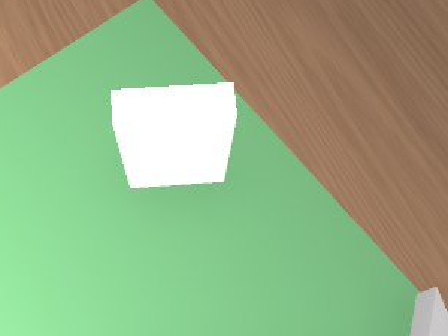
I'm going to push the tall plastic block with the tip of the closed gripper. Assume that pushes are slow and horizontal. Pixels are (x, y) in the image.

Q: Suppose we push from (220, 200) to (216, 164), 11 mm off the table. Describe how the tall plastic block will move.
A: It slides, and turns counterclockwise by about 20° (seen from above).
